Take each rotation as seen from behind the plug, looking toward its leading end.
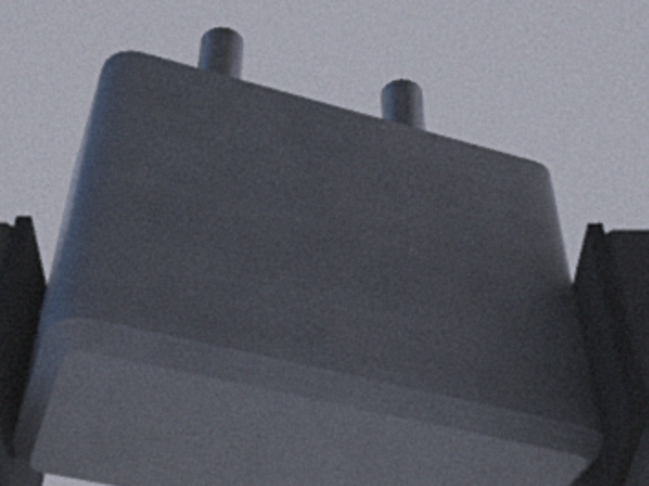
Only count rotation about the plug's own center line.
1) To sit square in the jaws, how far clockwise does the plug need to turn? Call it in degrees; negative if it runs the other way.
-19
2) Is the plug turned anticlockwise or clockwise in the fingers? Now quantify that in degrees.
19 degrees clockwise
